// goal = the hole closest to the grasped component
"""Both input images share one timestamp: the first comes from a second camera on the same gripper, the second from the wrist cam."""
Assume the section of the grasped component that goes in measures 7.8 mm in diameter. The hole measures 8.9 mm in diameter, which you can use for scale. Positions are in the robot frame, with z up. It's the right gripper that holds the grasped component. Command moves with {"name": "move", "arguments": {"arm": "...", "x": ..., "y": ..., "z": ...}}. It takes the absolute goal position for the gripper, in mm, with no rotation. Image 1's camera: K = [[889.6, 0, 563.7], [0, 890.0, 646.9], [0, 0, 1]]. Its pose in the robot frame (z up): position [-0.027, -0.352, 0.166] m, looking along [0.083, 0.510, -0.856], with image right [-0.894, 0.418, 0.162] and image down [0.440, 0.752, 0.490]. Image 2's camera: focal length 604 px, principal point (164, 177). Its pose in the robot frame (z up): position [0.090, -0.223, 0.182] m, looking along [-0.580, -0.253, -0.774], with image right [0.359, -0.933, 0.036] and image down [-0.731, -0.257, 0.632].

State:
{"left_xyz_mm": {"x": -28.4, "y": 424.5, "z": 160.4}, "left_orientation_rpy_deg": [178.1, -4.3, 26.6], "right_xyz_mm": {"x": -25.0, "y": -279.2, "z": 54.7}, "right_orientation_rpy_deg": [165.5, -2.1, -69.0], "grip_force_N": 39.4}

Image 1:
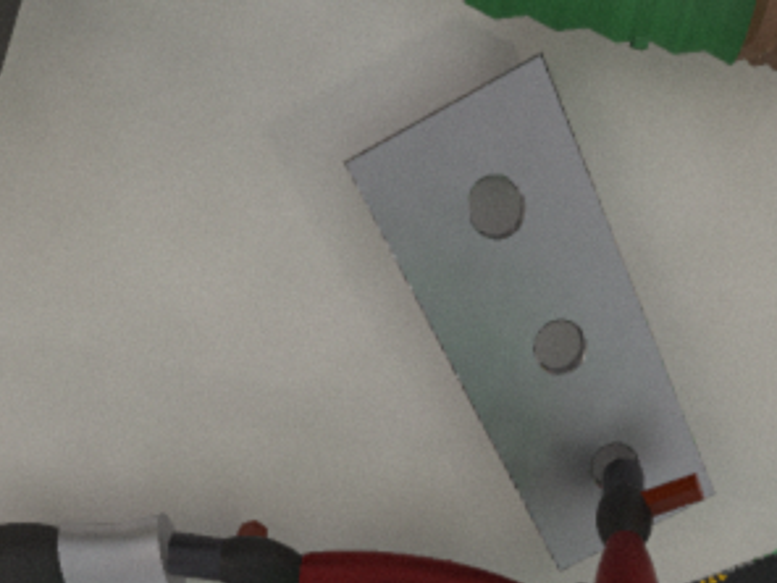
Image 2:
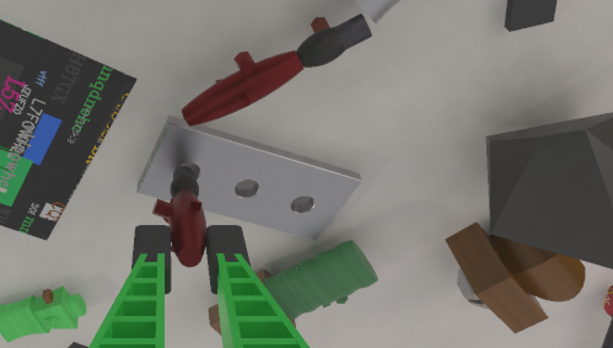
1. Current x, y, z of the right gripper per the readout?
{"x": -25.0, "y": -279.2, "z": 54.7}
